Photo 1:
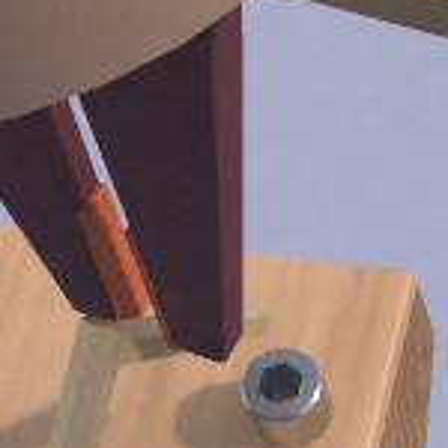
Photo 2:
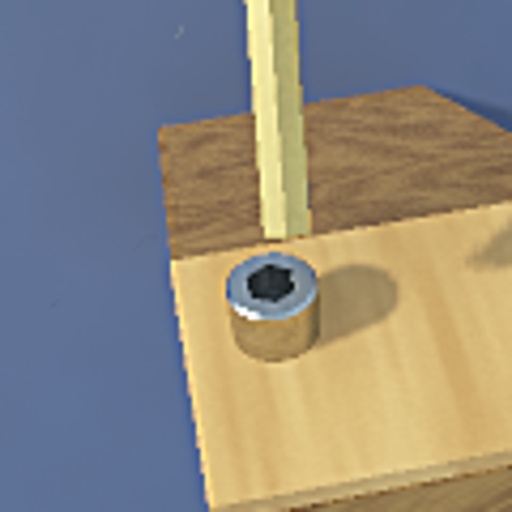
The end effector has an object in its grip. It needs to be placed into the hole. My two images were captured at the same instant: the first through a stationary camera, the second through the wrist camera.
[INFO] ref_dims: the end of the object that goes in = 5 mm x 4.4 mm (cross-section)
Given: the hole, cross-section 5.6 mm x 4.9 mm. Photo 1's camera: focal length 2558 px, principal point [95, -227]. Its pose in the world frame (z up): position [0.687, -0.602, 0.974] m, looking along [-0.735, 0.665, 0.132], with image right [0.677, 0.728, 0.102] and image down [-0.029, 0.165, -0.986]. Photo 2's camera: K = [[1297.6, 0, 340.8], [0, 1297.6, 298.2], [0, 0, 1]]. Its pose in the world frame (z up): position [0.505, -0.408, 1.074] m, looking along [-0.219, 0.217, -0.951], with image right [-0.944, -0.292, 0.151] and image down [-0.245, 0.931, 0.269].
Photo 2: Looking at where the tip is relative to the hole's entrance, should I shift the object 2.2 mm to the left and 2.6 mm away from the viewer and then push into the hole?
Not yet. Swing the object's tail end 35° toward the viewer, pivoting on its tip. Twist it 12° anticlockwise, as seen from its tail end. Then make that move, and slide it straight in.

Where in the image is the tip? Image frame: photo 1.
[252, 318]

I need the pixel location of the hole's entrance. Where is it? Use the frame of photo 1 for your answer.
[280, 382]

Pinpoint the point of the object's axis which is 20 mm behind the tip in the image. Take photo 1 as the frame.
[177, 333]

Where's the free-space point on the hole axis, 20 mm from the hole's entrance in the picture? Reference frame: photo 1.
[241, 294]

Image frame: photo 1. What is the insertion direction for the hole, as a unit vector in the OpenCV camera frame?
[0.26, 0.65, 0.71]

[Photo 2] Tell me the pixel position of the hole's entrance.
[271, 283]

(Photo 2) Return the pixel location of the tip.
[288, 235]

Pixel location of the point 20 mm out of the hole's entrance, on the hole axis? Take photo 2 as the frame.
[253, 135]

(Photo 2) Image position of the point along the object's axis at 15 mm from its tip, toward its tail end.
[277, 77]

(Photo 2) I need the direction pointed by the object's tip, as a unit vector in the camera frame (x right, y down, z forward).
[0.06, 0.97, 0.23]

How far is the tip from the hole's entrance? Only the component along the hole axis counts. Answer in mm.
9.3 mm

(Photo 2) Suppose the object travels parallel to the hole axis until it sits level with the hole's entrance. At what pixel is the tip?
[294, 299]

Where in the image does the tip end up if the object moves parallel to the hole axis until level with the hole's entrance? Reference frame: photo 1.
[270, 358]

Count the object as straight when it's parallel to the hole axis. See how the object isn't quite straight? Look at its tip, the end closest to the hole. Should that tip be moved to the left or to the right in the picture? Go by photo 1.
Left
